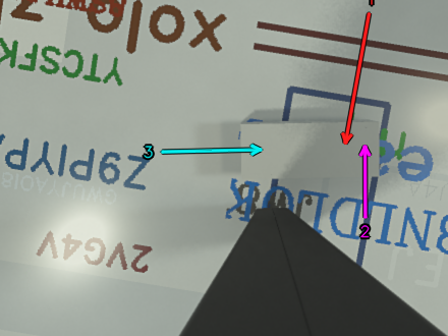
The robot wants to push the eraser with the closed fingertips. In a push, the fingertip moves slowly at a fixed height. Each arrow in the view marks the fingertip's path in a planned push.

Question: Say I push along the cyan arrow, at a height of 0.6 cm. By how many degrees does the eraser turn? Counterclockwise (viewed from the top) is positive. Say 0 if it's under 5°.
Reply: 0
